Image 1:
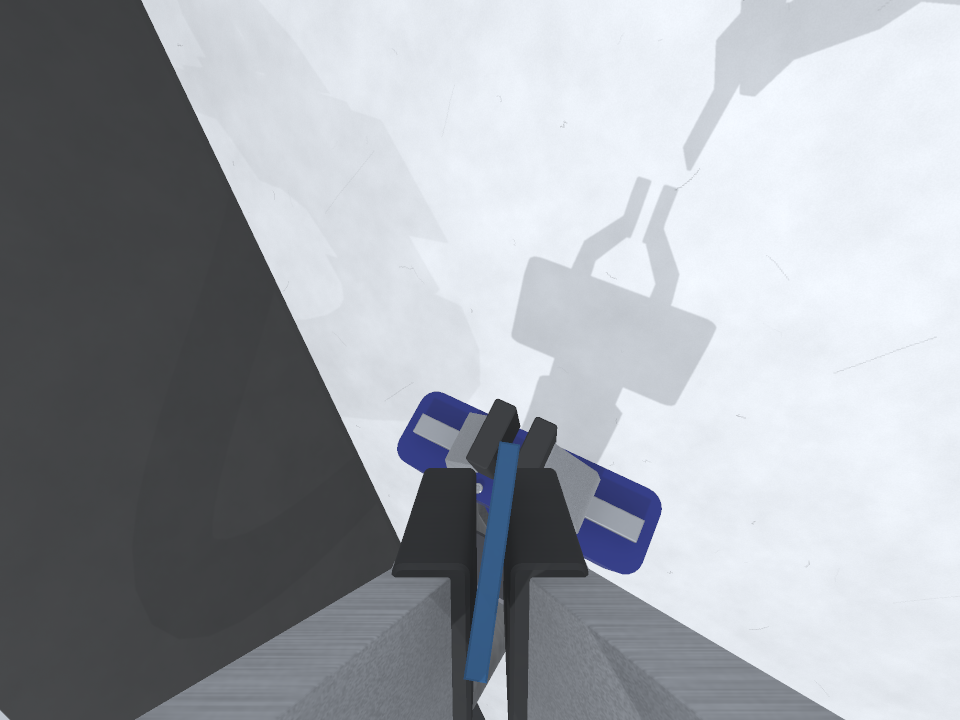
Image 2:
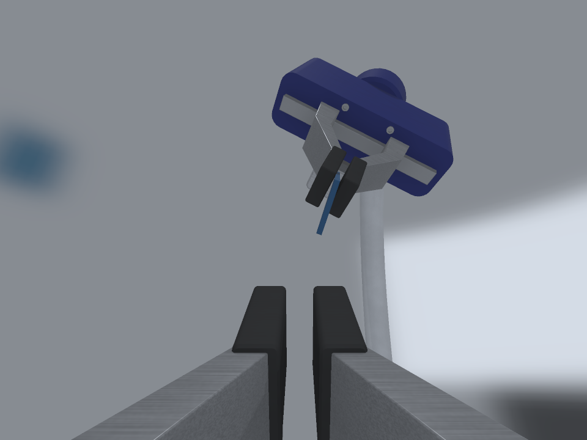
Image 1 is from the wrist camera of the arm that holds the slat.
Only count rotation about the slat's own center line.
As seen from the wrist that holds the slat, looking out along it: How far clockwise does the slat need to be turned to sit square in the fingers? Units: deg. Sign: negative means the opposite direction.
-9
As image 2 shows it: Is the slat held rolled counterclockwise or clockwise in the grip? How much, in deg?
Counterclockwise, 9°
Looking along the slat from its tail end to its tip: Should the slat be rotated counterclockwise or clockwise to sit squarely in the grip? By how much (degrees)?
Counterclockwise, 9°
